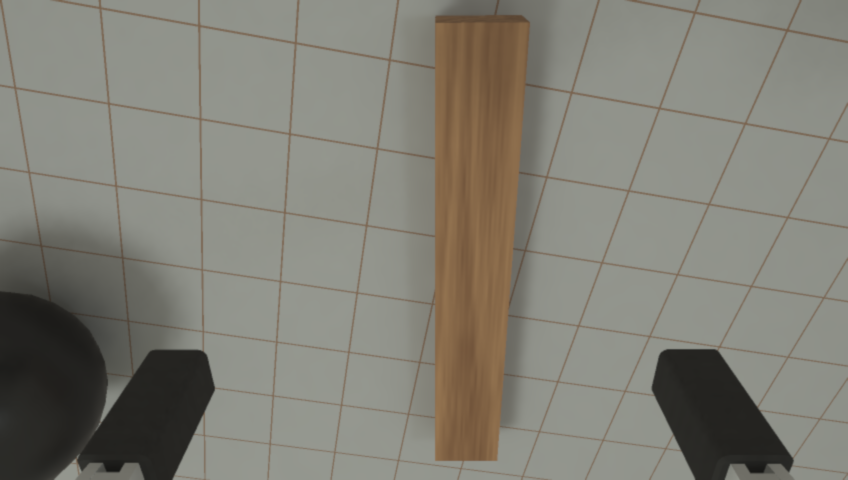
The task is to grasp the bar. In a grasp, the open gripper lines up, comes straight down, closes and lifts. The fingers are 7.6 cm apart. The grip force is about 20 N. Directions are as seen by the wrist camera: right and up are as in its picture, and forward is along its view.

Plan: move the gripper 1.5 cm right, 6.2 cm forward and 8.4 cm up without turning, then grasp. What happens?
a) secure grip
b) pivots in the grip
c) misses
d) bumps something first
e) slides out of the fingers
a

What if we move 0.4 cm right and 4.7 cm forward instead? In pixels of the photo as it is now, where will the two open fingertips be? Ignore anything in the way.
(297, 328) and (596, 327)

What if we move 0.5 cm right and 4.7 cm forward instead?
(299, 328) and (598, 328)

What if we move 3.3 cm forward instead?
(265, 337) and (595, 337)

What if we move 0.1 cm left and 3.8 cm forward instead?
(267, 333) and (586, 332)

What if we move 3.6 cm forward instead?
(268, 335) and (592, 335)

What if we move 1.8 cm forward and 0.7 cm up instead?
(244, 315) and (618, 314)

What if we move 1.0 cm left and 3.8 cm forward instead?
(228, 334) and (547, 334)
